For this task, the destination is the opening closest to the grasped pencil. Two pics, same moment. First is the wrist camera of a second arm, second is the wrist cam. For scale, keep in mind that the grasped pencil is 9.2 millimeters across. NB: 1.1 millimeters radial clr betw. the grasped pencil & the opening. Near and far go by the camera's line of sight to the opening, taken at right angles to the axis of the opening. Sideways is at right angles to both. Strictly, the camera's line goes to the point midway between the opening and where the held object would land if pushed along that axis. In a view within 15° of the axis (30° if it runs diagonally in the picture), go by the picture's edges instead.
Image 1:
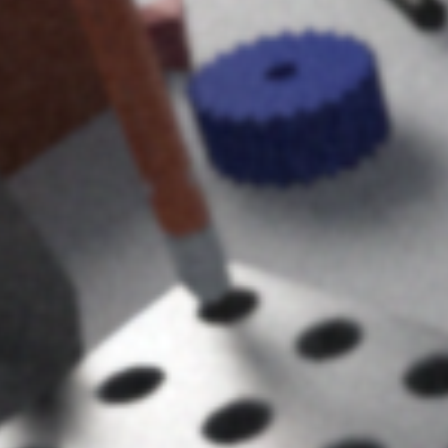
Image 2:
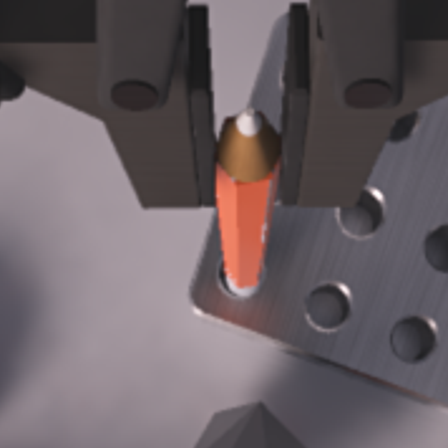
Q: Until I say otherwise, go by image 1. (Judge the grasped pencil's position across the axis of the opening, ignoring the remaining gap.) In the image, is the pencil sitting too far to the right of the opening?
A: No
